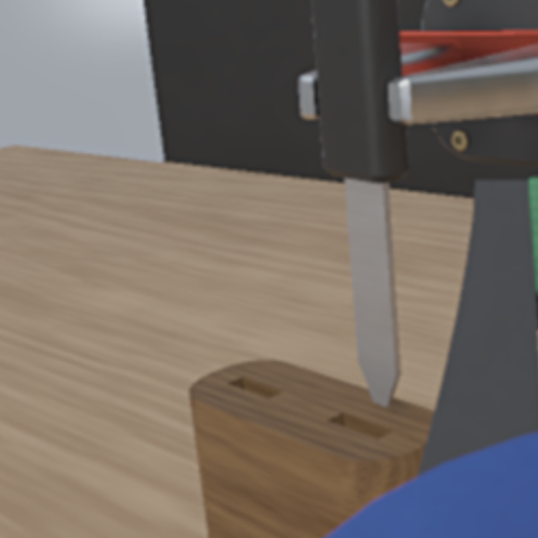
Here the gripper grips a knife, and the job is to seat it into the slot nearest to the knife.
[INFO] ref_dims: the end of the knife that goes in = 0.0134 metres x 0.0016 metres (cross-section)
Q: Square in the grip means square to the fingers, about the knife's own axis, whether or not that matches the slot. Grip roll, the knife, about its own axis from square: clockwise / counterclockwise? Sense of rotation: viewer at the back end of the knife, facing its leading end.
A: Clockwise

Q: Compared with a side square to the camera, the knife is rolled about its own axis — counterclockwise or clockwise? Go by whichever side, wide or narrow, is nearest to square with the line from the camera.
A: Counterclockwise

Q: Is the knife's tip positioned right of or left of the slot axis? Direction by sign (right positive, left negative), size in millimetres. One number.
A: 5

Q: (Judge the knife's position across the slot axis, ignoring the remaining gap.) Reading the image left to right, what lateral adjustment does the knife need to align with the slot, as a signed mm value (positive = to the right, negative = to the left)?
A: -5 mm

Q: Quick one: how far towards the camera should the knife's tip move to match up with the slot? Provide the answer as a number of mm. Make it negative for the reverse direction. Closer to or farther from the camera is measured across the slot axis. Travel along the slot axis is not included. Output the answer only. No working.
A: 4

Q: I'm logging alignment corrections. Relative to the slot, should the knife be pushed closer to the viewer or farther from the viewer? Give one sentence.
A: It should be pushed closer to the viewer.

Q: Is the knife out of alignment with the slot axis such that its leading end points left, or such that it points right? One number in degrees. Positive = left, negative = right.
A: 2.3

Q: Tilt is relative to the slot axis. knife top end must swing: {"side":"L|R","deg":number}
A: {"side":"L","deg":2.3}

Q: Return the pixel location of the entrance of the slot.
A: (359, 425)

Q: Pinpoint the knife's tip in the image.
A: (381, 403)

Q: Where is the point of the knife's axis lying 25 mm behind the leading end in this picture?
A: (373, 288)

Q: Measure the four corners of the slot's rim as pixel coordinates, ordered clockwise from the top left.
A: (326, 420), (343, 412), (394, 430), (377, 439)

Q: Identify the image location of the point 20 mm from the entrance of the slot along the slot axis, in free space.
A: (349, 333)

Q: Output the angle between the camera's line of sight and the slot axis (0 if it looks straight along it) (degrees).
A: 65.8

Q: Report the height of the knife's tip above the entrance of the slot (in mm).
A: 2

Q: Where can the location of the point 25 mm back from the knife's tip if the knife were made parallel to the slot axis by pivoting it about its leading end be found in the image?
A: (369, 290)

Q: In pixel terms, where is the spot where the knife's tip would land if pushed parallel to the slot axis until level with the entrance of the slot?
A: (382, 413)

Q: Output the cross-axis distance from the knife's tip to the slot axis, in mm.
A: 7
